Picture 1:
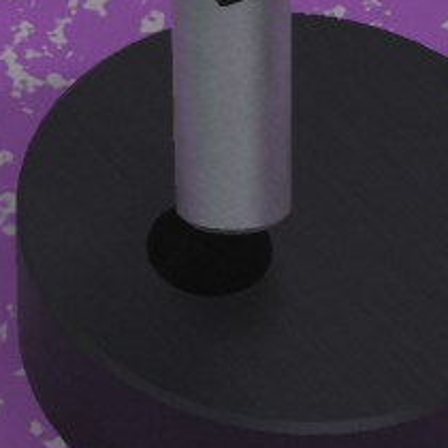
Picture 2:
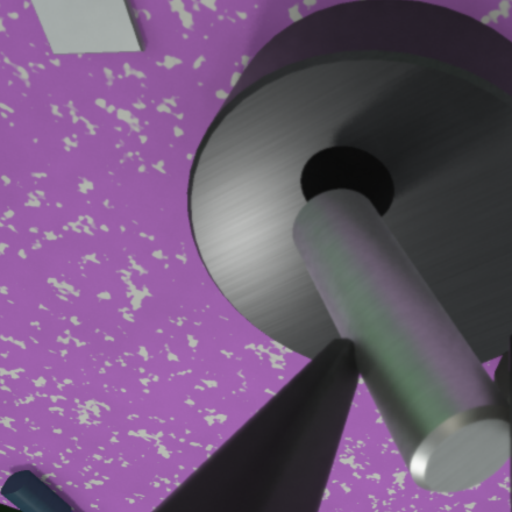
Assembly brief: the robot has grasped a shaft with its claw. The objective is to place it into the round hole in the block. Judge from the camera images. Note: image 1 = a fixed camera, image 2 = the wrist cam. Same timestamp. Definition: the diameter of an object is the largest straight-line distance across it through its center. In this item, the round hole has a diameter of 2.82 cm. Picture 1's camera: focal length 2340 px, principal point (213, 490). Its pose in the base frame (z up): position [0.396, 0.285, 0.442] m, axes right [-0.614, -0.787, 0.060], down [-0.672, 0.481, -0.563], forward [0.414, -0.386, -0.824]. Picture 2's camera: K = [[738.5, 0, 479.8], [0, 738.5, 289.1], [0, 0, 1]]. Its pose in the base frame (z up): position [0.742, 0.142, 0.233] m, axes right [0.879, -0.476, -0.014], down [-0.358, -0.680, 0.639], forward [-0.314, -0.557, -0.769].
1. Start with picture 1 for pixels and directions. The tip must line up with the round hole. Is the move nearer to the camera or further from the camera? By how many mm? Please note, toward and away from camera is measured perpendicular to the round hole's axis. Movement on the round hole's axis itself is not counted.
Further, 1.6 mm
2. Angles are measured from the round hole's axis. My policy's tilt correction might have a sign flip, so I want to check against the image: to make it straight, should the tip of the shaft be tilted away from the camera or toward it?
The tip should be tilted away from the camera.
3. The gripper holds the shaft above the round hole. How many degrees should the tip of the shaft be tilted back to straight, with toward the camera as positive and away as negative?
-26.5°
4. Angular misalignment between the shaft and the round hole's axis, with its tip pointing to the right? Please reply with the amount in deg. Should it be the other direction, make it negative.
5.8
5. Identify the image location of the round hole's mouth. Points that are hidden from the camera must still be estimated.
(209, 247)
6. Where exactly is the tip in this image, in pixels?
(233, 215)
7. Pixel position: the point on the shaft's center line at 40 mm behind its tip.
(231, 37)
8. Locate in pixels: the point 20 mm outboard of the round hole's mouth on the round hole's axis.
(215, 187)
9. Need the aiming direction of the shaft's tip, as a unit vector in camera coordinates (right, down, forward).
[0.01, 0.87, 0.48]
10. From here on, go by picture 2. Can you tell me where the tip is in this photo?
(333, 223)
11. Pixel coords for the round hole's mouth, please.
(347, 187)
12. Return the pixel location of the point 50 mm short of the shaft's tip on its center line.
(396, 329)
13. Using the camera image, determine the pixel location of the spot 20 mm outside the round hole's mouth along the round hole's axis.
(336, 225)
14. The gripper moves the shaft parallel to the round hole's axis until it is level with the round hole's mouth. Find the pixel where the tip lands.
(340, 199)
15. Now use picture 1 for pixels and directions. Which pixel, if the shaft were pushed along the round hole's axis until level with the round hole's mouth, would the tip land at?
(229, 254)
